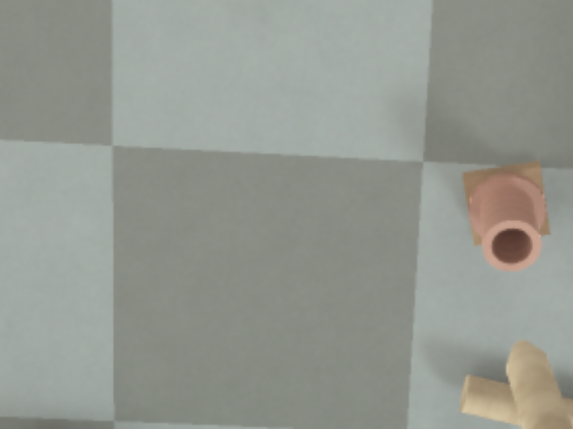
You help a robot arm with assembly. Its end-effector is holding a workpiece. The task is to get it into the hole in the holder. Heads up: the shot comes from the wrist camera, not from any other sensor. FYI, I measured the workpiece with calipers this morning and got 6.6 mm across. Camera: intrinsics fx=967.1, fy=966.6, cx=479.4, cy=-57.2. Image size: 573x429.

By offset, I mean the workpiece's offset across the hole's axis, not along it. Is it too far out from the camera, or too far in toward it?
Too far out from the camera, 4.5 mm.
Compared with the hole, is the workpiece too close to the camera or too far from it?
Too far
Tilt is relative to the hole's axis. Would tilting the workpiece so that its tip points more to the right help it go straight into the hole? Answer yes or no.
yes
